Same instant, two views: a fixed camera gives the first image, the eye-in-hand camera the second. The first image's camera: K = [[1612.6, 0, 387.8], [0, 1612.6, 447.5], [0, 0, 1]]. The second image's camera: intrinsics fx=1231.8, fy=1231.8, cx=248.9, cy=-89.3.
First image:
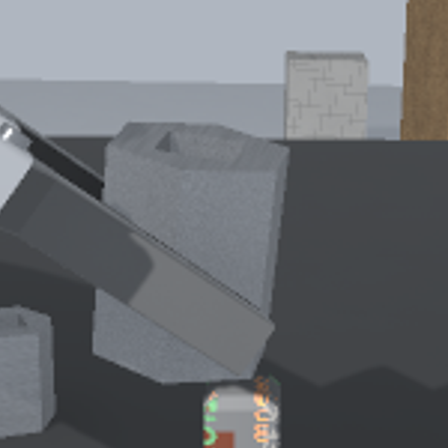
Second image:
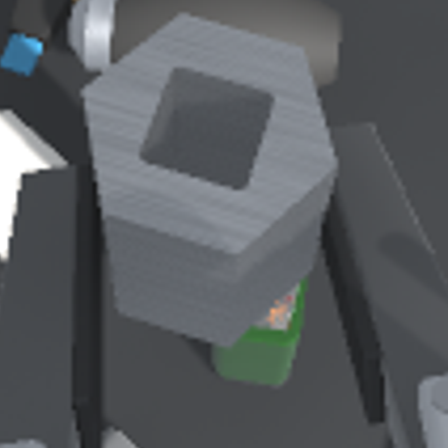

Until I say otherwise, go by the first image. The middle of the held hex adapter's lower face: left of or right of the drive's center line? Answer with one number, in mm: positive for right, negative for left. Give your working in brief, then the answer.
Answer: Lower end at [180, 350], drive at [242, 385]
Gap along the axis ≈ 2.6 mm
Pushed straight on, it lands at [180, 364]
Its miss has a component of 62.1 px left
Scale that way ≈ 5.87 px/mm
Offset = 62.1 / 5.87 = 10.6 mm
So: -10.6
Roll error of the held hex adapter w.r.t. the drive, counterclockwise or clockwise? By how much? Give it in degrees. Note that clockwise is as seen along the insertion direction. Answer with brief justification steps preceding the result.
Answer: Across its lower end, its midline runs from [102, 337] to [258, 363]
Matched to the drive, that would run from [100, 341] to [259, 358]
So it's rolled about 9° clockwise
So: clockwise, 9 degrees
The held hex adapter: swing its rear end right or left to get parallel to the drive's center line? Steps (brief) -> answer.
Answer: Lower end at [180, 350]
30 mm back along its center line: [197, 182]
If it were straight, that would be at [179, 181]
The difference has a component of 17.7 px right
At about 6.1 px/mm, that's 17.7 / 6.1 = 2.9 mm
Its rear end leans asin(2.9 / 30) = 6° that way, so its lower end points left
So: left
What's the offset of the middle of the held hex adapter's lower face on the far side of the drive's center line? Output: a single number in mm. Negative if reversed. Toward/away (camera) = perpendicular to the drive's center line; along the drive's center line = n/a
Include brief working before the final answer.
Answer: The first image: lower end at [180, 350], drive at [242, 385]
The second image: lower end at [204, 237], drive at [276, 179]
Let g be the gap along the axis, d the offset away from the first image's camera, and s the offset to the right in the first image
s ≈ -10.6 mm
In the first image it looks 5.9 mm out along the axis: 0.92 g + 0.39 d + 0.01 s = 5.9
In the second image it looks -9.0 mm across the axis (right is positive): -1.0 d - 0.02 s = -9.0
Solving: g = 2.6 mm, d = 9.2 mm
So: 9.2
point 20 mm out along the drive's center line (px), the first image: [244, 272]
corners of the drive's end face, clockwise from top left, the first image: [212, 372], [273, 373], [274, 398], [211, 397]
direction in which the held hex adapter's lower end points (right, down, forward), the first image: [-0.14, 0.90, 0.42]
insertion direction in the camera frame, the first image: [-0.05, 0.91, 0.42]
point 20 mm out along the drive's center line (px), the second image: [282, 133]
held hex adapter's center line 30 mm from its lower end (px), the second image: [207, 148]
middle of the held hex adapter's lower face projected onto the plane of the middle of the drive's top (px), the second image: [204, 242]
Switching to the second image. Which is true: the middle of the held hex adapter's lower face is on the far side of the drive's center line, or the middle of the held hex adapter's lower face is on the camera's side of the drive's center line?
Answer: camera's side
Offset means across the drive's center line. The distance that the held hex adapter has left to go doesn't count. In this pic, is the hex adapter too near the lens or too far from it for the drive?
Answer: Too near
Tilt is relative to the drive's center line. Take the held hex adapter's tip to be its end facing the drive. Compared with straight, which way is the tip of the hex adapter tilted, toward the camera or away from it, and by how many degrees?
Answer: Toward the camera, 5°
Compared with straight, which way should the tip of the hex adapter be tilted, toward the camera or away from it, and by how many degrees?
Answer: Away from the camera, 5°
